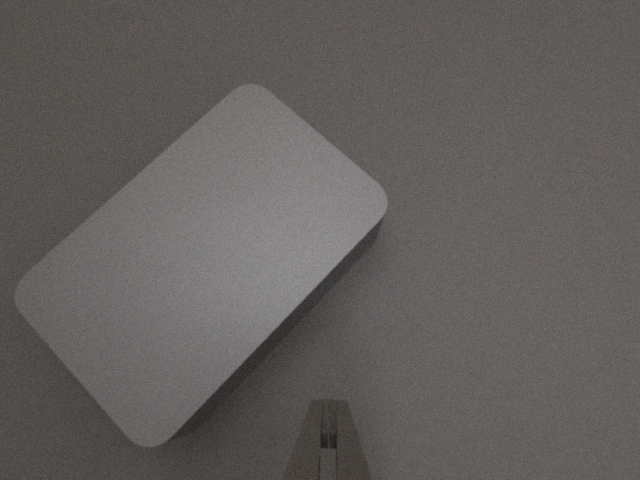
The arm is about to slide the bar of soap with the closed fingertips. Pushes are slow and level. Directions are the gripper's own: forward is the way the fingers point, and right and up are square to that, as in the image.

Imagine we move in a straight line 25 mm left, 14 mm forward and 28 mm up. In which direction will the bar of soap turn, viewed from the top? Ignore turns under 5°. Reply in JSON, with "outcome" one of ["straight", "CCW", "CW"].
{"outcome": "straight"}

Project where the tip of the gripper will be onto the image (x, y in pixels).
(239, 279)

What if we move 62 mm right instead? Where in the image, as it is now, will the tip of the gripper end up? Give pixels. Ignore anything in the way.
(582, 413)
